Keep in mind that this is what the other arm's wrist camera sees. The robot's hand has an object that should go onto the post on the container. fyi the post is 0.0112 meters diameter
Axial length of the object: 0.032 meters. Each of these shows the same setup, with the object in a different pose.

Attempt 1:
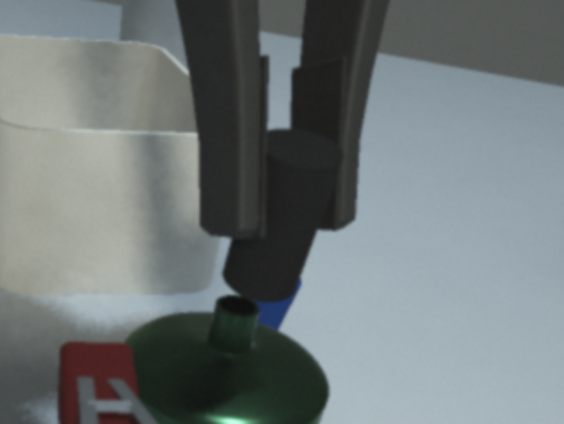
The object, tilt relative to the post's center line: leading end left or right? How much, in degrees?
left, 3 deg

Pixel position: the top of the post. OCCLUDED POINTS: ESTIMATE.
[237, 305]

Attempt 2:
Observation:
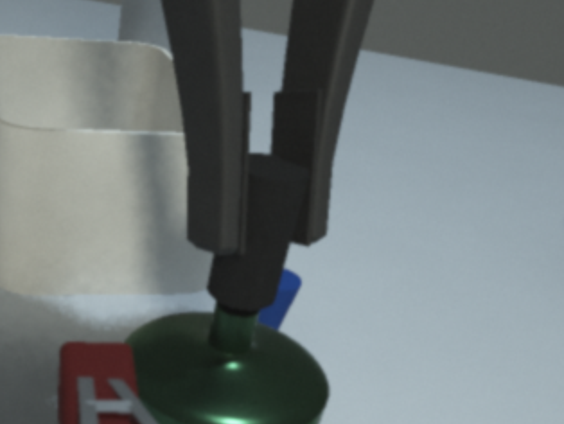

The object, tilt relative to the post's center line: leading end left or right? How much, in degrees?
0 deg

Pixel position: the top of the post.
[237, 305]

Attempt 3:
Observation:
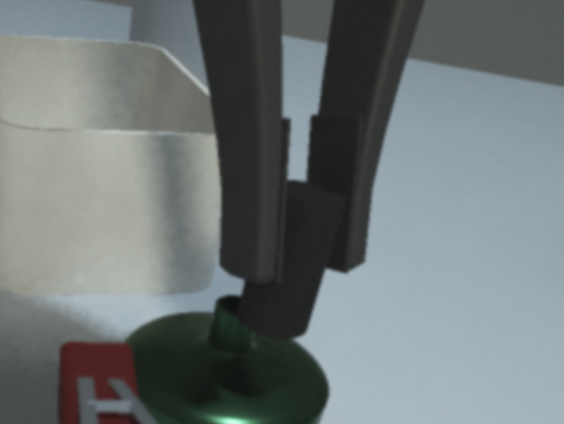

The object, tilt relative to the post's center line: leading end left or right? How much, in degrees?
0 deg

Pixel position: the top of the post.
[237, 305]

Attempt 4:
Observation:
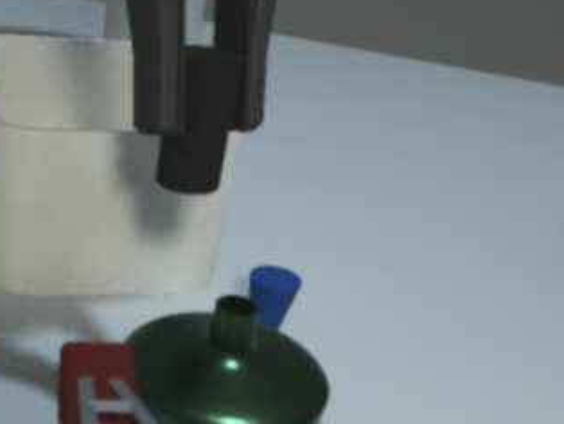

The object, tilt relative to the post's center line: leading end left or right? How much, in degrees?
right, 1 deg

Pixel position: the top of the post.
[237, 305]

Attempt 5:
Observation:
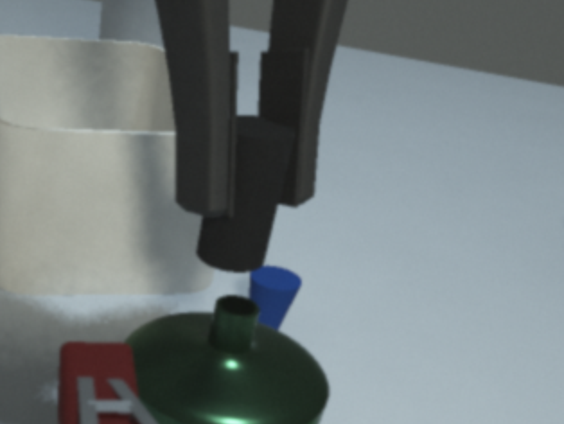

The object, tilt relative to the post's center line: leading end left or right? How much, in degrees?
right, 1 deg

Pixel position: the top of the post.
[237, 305]

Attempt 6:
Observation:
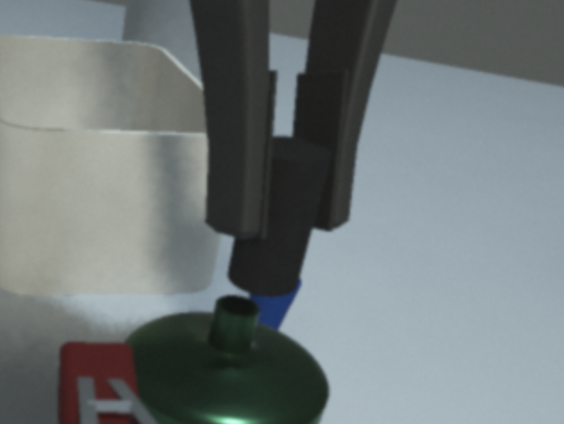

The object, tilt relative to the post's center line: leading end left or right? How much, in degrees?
right, 1 deg

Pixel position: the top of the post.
[237, 305]

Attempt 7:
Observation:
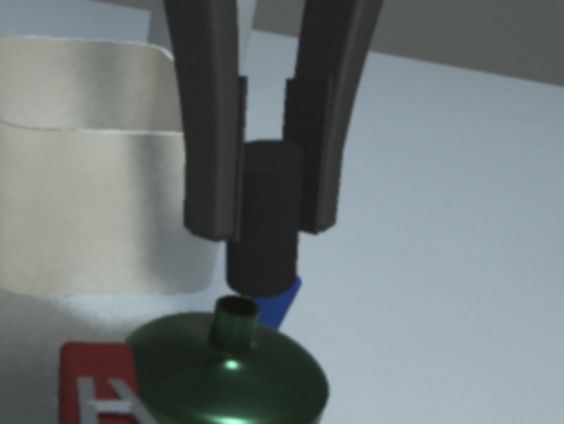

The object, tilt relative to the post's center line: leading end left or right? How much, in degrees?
right, 11 deg

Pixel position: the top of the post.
[237, 305]

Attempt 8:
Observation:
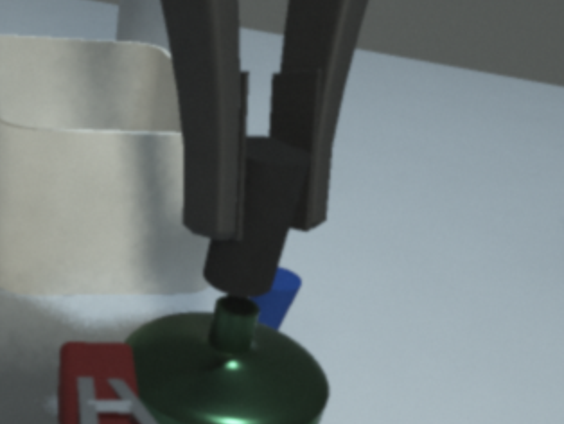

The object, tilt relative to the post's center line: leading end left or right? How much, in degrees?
left, 1 deg

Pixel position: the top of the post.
[237, 305]
